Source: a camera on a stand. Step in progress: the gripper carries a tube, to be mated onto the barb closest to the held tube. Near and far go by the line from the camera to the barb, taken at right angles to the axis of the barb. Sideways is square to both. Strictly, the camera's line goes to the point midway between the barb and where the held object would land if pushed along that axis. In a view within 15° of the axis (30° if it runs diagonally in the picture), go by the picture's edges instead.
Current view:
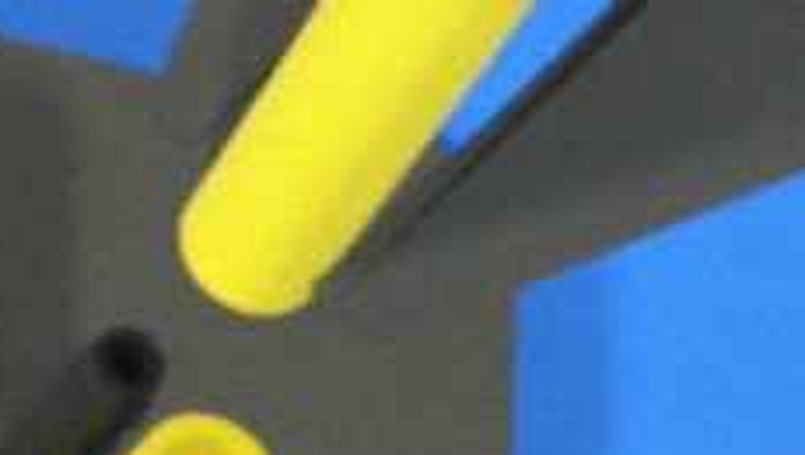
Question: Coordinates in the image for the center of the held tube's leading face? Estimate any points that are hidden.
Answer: (251, 247)
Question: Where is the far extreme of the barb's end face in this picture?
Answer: (151, 336)
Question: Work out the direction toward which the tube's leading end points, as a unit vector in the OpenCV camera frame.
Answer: [-0.25, 0.33, 0.91]
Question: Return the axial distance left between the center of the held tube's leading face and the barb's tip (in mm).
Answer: 18 mm
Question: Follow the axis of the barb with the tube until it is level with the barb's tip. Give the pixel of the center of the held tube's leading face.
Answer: (149, 365)
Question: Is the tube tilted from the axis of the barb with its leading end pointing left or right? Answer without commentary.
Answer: Right
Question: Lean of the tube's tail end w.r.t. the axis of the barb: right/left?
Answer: Left
